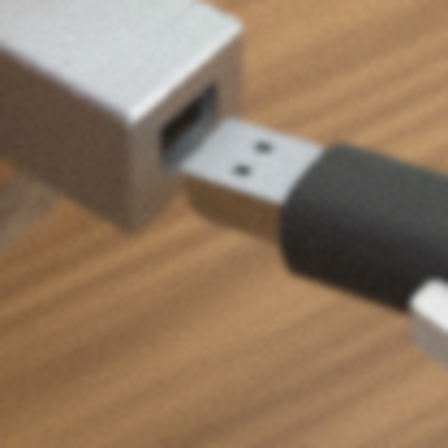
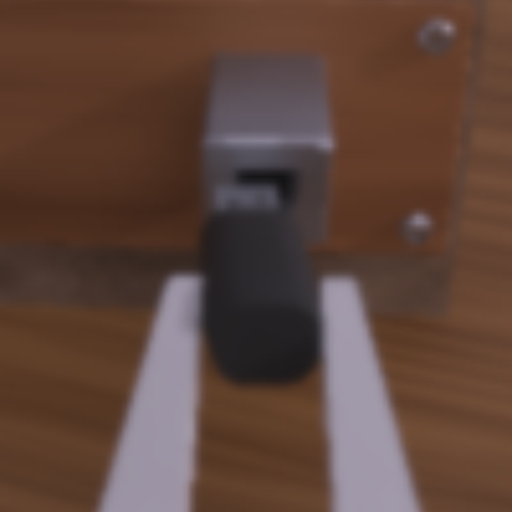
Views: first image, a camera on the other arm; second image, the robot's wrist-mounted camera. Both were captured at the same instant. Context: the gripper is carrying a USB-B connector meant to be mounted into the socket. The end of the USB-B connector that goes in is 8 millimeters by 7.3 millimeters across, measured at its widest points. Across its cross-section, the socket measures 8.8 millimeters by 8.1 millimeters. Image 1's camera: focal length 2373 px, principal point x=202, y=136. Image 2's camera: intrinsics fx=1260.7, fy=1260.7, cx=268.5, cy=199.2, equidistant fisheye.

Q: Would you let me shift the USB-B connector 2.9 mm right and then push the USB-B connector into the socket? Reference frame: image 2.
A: Not yet. Swing the USB-B connector's back end 4 deg left and 11 deg to the far side, pivoting on its leading end. Then make that move, and guide it straight in.

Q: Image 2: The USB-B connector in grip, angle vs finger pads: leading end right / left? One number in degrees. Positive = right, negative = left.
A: -4
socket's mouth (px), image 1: x=189, y=132
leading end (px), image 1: x=208, y=171
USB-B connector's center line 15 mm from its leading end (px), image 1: x=342, y=216
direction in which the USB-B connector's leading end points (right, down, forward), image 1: [-0.81, -0.27, 0.52]
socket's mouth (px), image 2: x=266, y=194
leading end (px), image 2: x=244, y=212
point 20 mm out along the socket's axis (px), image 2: x=266, y=277
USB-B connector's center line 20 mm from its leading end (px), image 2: x=254, y=270
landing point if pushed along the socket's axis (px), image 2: x=245, y=194
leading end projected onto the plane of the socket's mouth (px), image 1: x=170, y=149

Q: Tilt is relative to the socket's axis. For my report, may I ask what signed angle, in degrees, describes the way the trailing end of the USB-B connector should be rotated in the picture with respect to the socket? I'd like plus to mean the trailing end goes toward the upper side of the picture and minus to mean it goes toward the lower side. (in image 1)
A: -10°

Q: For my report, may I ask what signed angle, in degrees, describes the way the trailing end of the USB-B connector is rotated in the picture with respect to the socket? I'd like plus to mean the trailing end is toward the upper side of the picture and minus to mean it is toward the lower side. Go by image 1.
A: +10°
